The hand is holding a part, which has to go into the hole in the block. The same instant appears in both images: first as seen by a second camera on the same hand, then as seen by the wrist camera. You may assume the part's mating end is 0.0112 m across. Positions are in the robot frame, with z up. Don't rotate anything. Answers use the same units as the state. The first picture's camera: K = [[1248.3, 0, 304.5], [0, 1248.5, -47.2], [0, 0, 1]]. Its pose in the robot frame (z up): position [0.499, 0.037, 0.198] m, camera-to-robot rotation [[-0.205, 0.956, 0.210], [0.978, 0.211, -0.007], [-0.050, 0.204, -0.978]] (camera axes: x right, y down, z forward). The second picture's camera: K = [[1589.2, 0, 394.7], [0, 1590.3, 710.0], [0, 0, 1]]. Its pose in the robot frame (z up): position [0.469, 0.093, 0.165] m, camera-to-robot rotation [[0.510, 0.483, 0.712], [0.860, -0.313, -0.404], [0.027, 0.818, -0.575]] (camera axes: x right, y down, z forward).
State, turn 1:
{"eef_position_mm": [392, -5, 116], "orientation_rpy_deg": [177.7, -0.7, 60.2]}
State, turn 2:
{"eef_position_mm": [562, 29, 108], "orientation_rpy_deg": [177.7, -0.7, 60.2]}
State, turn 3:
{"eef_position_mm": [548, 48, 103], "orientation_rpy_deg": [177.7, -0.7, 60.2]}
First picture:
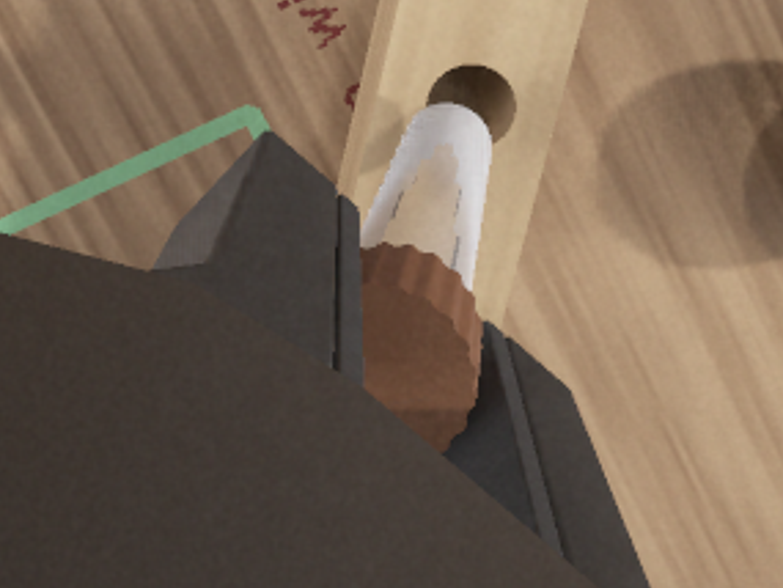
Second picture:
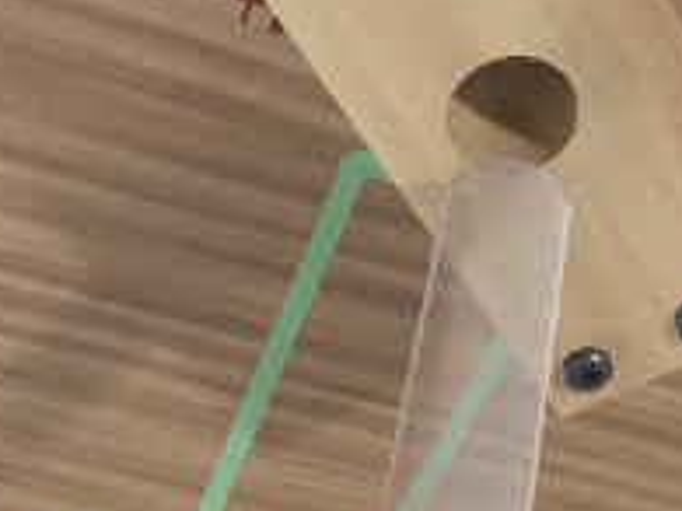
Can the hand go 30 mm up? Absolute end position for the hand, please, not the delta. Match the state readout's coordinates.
[548, 48, 133]
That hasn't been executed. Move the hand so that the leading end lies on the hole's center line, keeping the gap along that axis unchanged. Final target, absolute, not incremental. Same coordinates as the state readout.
[545, 51, 103]
